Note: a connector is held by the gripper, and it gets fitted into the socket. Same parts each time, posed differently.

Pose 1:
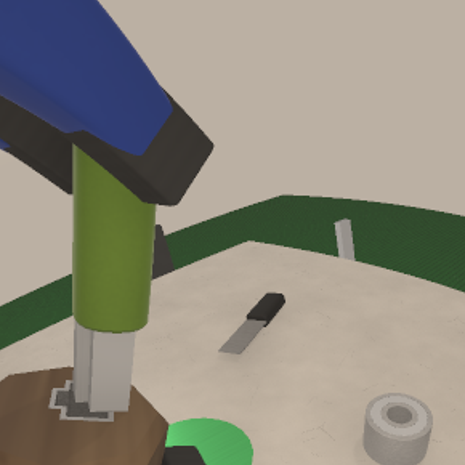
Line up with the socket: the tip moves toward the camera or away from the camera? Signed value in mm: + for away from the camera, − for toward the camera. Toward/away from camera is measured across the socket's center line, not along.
-1
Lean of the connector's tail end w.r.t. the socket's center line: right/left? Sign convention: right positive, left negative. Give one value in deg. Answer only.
0.0
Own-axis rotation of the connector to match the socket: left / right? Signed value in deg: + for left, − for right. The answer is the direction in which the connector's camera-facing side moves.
+8.4
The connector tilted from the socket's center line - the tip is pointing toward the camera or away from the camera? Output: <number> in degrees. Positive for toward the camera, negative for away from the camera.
0.0
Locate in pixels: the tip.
(104, 395)
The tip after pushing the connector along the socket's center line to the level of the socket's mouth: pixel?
(104, 396)

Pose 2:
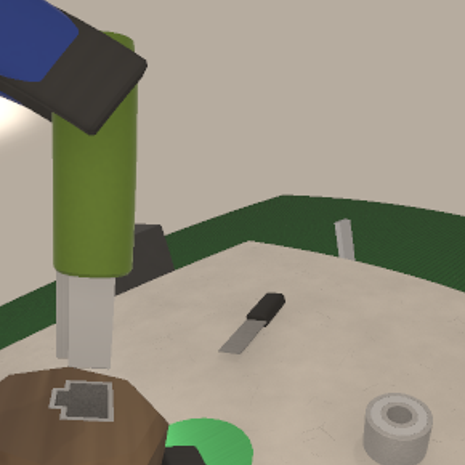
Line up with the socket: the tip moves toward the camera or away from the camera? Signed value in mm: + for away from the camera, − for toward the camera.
0
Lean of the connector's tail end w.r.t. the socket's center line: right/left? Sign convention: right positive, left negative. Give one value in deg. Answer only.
0.0
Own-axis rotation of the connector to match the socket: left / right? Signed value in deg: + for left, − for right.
0.0
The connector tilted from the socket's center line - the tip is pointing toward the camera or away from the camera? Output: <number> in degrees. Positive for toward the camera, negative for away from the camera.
0.0
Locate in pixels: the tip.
(90, 354)
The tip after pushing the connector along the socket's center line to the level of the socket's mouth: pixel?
(88, 399)
